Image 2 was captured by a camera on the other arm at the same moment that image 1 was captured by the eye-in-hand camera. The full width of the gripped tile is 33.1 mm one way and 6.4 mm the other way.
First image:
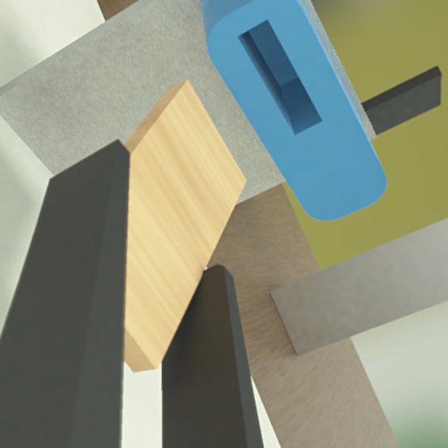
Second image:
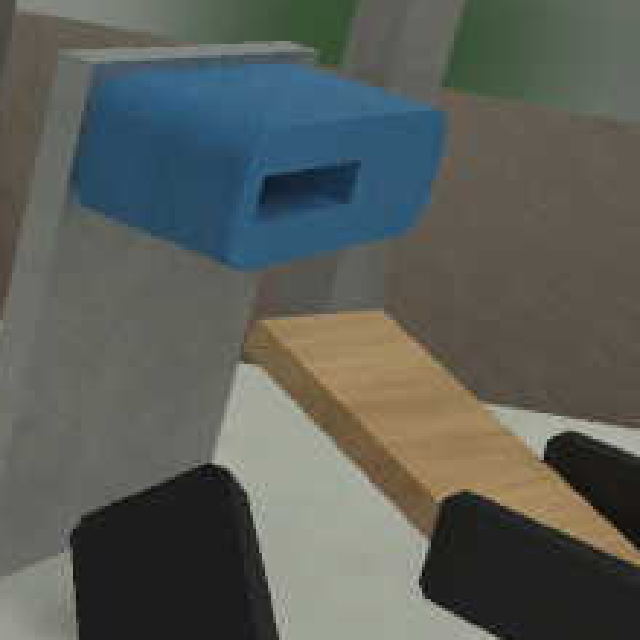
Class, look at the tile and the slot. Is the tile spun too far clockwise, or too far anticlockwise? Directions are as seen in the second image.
anticlockwise

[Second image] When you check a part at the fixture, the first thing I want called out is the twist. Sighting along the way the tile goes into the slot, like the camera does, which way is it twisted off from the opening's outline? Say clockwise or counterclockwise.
counterclockwise

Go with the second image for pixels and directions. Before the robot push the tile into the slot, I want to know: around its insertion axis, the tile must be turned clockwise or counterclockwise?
Clockwise

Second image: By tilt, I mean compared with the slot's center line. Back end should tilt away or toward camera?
away

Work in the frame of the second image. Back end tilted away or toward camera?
toward

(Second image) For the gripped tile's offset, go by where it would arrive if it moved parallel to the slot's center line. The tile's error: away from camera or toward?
Away from the camera.

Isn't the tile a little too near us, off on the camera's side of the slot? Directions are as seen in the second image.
No

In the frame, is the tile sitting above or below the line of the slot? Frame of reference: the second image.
Below

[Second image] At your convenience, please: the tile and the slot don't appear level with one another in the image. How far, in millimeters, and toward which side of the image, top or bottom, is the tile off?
Toward the bottom, 22 mm

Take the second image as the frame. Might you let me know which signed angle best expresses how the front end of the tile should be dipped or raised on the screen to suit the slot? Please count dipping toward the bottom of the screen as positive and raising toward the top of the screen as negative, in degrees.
+19°

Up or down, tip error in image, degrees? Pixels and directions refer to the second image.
Up 19°
